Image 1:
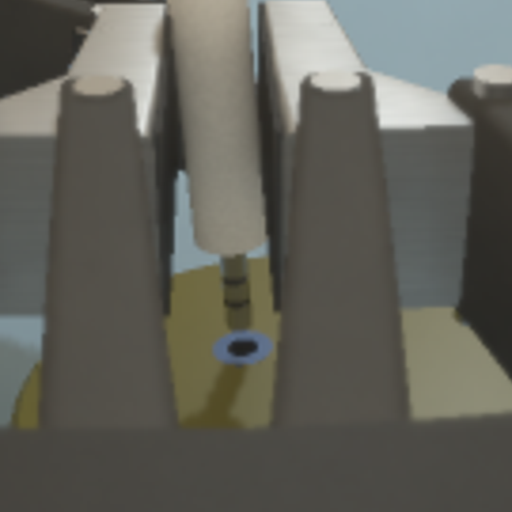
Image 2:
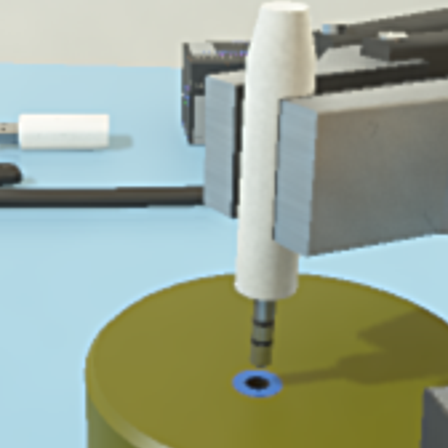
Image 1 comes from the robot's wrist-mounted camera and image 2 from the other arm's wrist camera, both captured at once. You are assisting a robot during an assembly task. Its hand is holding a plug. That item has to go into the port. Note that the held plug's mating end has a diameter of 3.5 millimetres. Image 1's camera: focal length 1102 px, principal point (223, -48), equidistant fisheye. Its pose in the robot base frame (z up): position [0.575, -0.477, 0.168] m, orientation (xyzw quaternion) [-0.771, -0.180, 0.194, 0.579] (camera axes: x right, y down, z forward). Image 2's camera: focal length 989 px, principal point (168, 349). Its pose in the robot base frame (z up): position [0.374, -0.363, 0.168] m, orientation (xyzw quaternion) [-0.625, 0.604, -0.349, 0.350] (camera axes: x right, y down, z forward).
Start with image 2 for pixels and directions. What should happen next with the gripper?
It's lined up and straight, so slide it straight in.

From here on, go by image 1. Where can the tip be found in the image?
(240, 327)

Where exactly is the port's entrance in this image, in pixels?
(242, 347)

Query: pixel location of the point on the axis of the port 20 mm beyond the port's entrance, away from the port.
(229, 218)

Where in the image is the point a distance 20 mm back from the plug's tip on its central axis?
(227, 194)

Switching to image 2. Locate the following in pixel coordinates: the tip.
(260, 364)

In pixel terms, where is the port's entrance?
(257, 383)

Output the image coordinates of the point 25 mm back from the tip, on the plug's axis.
(270, 218)

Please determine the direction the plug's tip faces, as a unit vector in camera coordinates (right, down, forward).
[-0.01, 0.86, 0.51]

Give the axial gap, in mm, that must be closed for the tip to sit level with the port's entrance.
4 mm

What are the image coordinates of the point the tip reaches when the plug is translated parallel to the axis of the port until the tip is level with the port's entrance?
(259, 383)

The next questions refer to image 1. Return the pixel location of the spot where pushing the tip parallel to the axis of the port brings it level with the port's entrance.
(242, 349)
